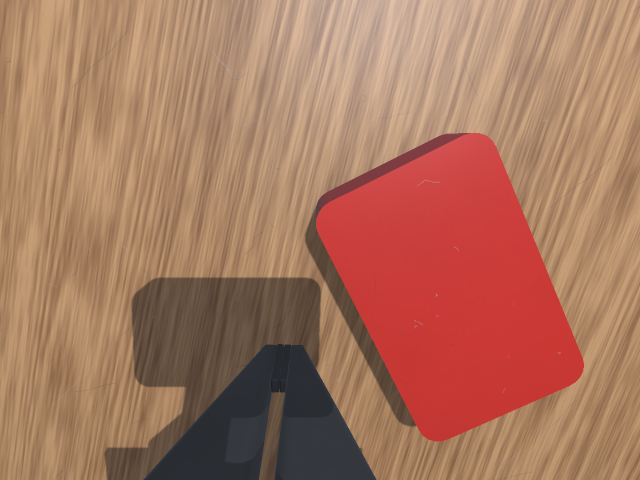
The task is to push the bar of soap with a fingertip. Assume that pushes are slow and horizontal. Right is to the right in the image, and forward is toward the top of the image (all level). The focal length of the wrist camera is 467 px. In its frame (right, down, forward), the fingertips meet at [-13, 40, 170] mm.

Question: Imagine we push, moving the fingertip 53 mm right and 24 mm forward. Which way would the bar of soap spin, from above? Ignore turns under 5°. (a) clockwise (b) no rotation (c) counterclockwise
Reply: b
